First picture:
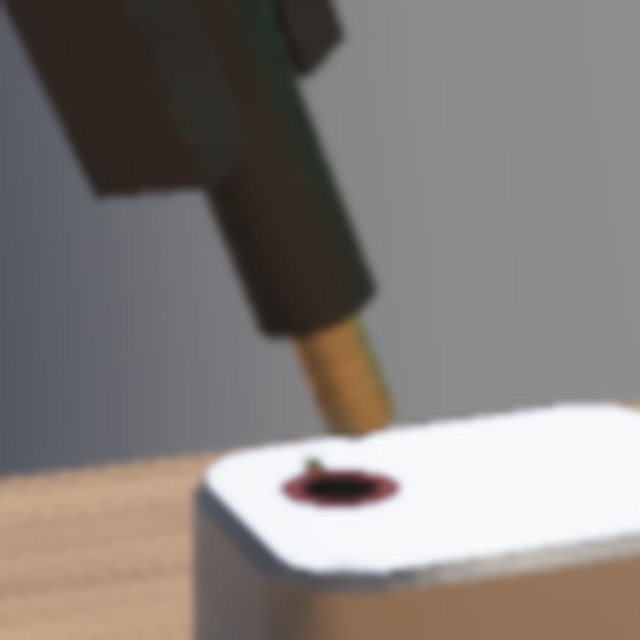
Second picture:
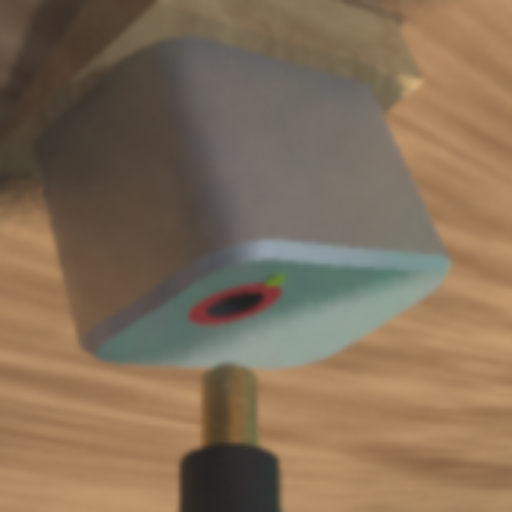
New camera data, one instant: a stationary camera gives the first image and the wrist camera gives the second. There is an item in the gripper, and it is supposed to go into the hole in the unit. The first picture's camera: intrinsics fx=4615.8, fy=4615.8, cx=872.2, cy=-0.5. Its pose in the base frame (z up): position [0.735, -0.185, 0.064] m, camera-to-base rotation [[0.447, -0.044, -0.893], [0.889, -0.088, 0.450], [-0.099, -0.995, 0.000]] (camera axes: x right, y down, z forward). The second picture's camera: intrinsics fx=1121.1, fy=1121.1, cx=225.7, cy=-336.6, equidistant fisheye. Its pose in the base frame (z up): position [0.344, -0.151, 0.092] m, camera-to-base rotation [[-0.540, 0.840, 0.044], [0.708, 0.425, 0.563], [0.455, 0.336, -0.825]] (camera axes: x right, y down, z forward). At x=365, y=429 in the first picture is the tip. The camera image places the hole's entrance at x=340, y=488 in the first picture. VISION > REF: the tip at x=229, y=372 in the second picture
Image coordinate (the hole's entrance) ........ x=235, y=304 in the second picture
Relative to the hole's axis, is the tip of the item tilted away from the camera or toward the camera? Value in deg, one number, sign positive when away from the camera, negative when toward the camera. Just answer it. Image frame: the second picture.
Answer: 16
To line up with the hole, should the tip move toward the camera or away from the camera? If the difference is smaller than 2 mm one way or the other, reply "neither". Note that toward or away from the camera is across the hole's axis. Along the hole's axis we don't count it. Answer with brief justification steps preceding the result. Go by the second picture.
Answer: The second picture: tip at x=229, y=372, hole at x=235, y=304
The first picture: tip at x=365, y=429, hole at x=340, y=488
Let g be the gap along the axis, d the offset away from the second picture's camera, and s the offset to the right in the second picture
s ≈ -2.7 mm
In the second picture it looks 6.7 mm out along the axis: 0.94 g + 0.35 d = 6.7
In the first picture it looks 1.8 mm across the axis (right is positive): 0.94 d + 0.35 s = 1.8
Solving: g = 6.0 mm, d = 2.9 mm
So: Toward
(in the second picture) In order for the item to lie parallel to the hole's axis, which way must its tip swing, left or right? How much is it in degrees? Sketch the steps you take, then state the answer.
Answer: Tip at x=229, y=372
10 mm back along its center line: x=229, y=455
If it were straight, that would be at x=258, y=459
The difference has a component of 25.5 px left
At about 10.46 px/mm, that's 25.5 / 10.46 = 2.4 mm
Its rear end leans asin(2.4 / 10) = 14° that way, so its tip points right
So: Left, 14°
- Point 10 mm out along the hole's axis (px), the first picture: x=341, y=363
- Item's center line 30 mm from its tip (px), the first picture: x=229, y=85
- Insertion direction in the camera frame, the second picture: [-0.28, -0.56, 0.78]
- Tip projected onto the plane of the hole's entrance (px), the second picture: x=212, y=321
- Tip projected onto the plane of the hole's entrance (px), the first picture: x=365, y=505
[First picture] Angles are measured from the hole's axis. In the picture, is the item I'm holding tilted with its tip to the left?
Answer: No
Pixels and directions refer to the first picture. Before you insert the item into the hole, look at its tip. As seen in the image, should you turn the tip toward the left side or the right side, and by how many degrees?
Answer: The left side, 19 degrees
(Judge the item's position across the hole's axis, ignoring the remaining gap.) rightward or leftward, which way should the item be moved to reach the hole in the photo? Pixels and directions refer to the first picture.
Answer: leftward
